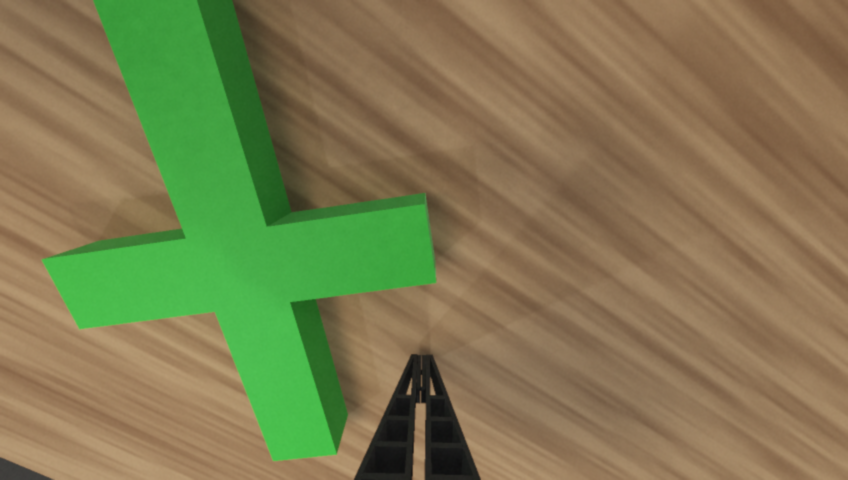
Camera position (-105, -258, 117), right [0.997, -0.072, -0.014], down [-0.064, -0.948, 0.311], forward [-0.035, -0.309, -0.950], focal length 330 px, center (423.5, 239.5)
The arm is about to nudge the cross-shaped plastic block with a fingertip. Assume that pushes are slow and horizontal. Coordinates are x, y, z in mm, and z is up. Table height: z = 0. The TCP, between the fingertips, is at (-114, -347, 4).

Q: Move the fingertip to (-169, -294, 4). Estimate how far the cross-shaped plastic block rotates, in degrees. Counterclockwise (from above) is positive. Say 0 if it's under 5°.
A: 0

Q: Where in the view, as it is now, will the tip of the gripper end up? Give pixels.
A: (260, 249)

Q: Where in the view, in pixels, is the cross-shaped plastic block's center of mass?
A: (254, 260)
